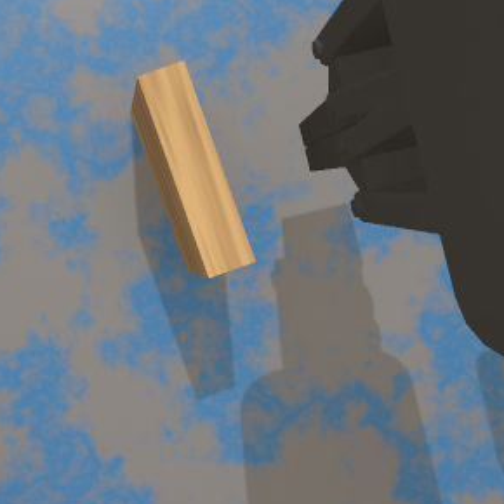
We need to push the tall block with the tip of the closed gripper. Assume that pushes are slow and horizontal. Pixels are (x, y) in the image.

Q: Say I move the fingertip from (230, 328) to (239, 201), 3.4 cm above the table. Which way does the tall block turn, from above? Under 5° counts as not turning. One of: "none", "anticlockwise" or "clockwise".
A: anticlockwise
